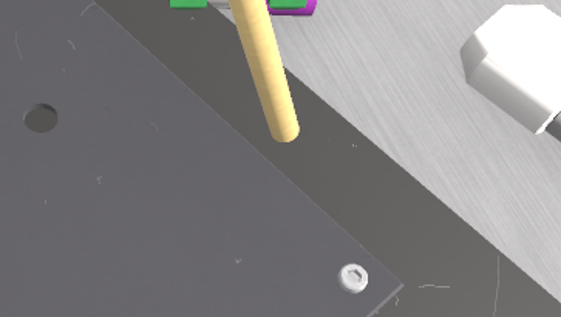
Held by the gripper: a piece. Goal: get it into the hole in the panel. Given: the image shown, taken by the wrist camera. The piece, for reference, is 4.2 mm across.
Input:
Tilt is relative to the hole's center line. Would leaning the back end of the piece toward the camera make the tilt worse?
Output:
Yes

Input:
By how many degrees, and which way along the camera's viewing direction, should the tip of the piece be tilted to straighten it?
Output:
6° toward the camera

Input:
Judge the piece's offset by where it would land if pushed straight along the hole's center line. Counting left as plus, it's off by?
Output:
-37.6 mm

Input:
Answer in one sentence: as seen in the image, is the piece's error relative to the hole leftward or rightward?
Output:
Its error is rightward.

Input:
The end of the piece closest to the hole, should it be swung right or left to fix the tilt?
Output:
It should be swung left.

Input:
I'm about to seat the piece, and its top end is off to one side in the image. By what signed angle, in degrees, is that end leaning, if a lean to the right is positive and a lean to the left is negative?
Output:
-19°

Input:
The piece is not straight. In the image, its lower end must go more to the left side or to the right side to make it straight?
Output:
left
